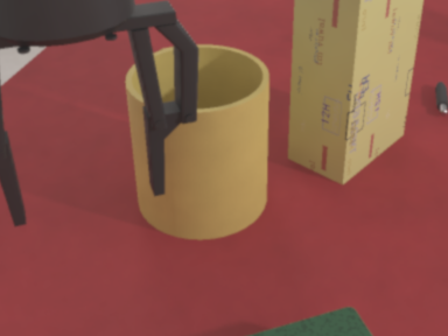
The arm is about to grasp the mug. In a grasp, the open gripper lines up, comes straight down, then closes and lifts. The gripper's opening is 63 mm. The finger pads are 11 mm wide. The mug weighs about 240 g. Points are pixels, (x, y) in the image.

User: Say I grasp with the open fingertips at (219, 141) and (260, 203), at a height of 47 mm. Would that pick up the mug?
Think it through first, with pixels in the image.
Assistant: Way in: clear.
The fingers overlap it by 43 mm from their tips.
Width at the pads: 5 mm
Once gripped, the pads press on it head-on.
Weight: about 240 g
Center of mass: (197, 143), 46 mm horizontally from the middle of where it's gripped
The pads can hold that.
Answer: Yes.
